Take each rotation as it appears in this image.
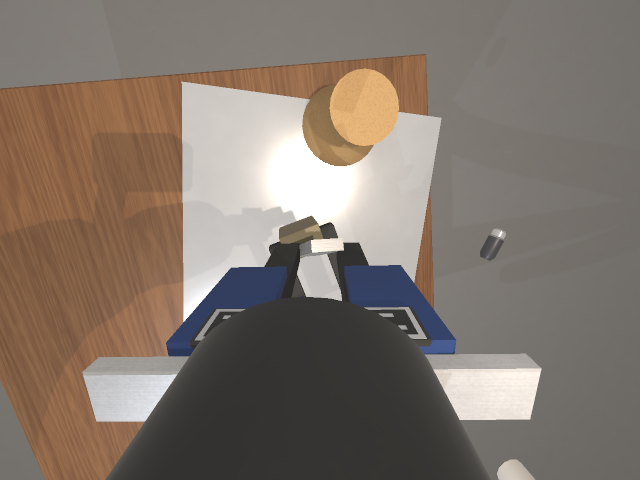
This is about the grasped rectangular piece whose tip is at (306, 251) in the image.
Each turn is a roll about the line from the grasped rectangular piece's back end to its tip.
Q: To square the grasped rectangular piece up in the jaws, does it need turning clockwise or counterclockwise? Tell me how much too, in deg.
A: Clockwise, 4 deg
